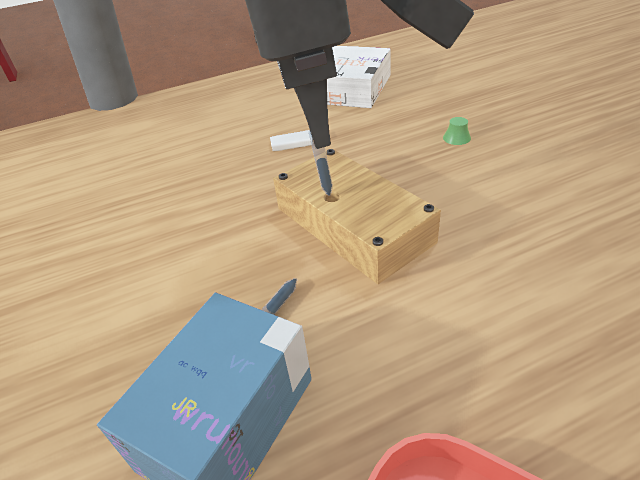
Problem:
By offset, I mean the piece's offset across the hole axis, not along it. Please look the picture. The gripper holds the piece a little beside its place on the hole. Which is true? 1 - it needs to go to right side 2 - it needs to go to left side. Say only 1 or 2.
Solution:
1
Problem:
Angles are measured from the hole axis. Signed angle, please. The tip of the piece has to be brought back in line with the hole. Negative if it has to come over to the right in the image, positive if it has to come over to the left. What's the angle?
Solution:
6.1°
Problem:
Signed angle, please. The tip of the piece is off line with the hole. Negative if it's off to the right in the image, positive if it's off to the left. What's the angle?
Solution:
-6.1°
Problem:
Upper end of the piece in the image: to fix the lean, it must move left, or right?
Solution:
right
